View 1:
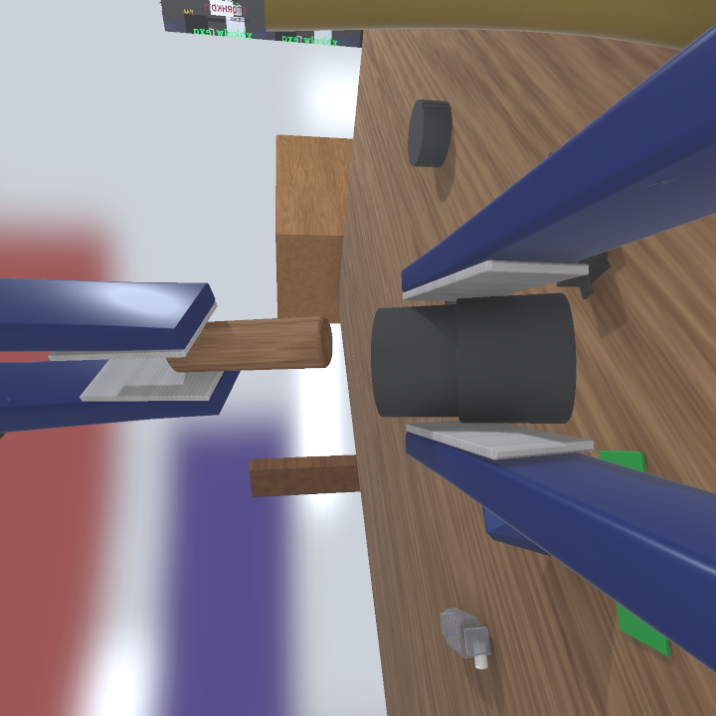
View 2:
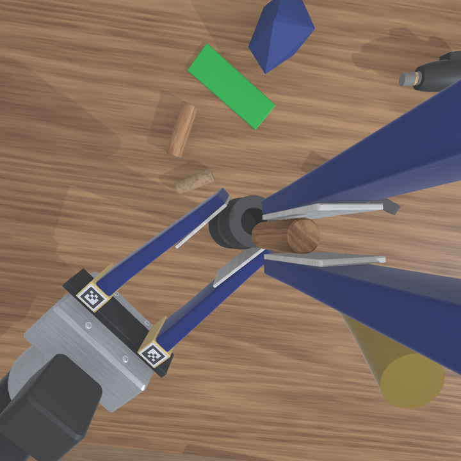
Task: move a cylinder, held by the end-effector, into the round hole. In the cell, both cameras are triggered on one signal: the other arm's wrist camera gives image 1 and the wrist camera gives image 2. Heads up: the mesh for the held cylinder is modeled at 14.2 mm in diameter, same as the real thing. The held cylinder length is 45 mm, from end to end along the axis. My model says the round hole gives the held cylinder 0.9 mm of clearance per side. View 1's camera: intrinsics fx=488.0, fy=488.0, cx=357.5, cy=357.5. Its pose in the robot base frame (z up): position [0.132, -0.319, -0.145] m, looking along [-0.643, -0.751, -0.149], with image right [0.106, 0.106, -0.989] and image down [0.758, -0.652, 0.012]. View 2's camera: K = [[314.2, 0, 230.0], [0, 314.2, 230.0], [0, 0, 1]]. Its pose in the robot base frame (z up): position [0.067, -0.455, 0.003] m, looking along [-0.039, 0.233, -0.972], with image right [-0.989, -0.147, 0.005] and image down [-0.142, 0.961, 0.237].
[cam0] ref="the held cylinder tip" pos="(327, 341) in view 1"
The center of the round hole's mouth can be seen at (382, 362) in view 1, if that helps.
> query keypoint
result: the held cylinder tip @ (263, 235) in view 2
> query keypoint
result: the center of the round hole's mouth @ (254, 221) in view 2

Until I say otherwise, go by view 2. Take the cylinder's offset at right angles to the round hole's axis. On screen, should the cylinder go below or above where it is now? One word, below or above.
above
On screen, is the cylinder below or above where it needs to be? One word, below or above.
below
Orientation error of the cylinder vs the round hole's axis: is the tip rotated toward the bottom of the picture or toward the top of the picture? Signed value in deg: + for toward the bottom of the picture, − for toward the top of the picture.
-1
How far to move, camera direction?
0.9 mm away from the camera.
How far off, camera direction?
0.9 mm too close to the camera.
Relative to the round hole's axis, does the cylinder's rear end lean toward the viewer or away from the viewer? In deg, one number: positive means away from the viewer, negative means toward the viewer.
-2
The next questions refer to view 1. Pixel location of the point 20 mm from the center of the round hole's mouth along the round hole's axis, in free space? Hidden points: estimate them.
(313, 364)
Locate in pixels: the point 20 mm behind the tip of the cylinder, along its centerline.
(257, 344)
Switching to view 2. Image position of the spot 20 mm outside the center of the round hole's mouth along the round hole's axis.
(268, 218)
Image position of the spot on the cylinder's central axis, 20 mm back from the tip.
(279, 235)
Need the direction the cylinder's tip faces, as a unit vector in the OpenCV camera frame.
[-0.25, 0.01, 0.97]
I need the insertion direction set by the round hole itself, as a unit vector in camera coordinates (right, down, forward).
[-0.28, 0.03, 0.96]
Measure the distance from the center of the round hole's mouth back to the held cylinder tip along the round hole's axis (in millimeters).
14.1
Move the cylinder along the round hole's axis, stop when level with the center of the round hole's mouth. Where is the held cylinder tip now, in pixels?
(254, 235)
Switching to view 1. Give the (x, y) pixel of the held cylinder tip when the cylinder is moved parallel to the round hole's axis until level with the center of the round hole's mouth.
(377, 340)
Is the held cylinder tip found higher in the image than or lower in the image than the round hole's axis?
Higher
